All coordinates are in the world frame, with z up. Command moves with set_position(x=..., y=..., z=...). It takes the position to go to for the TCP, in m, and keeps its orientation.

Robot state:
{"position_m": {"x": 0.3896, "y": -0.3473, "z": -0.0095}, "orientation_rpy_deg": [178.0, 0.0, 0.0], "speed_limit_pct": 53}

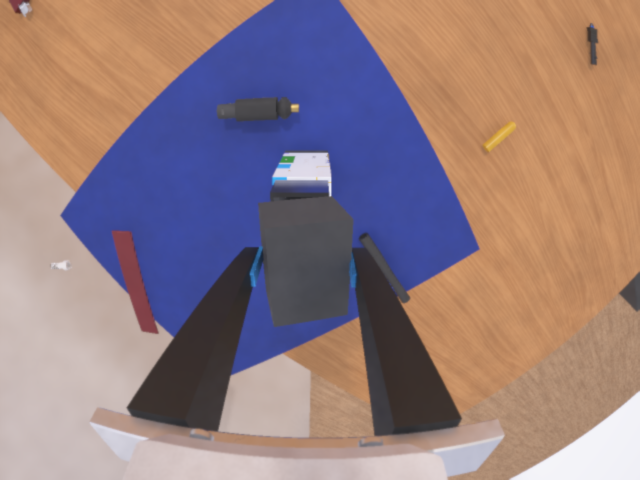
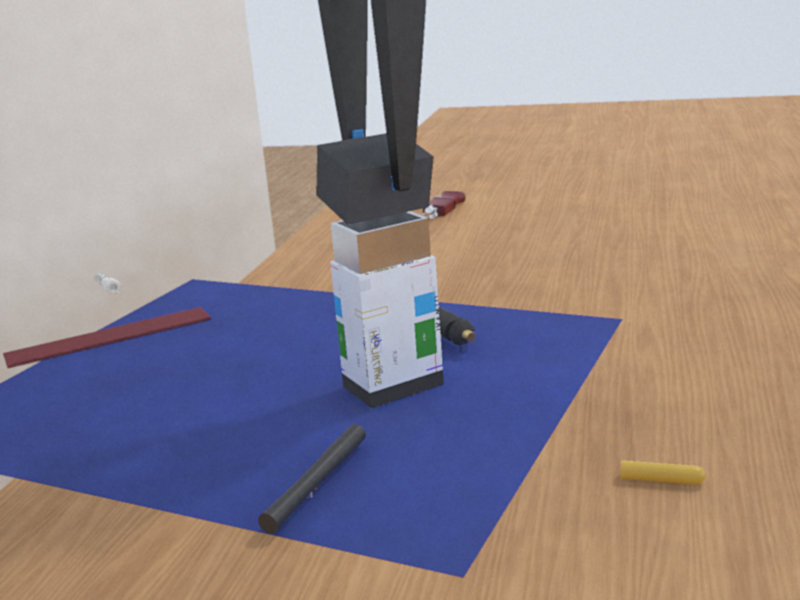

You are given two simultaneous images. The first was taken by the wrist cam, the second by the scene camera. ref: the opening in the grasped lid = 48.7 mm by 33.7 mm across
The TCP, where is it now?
{"x": 0.3896, "y": -0.3473, "z": -0.0095}
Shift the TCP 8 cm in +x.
set_position(x=0.4696, y=-0.3473, z=-0.0095)
